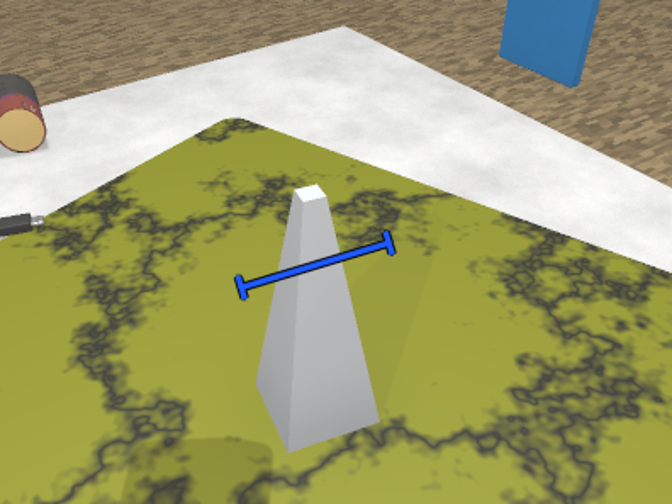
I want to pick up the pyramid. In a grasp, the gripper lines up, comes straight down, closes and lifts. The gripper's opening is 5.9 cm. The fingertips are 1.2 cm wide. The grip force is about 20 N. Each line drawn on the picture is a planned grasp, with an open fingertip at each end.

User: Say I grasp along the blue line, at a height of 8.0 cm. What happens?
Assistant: It's held firmly, and lifts cleanly.
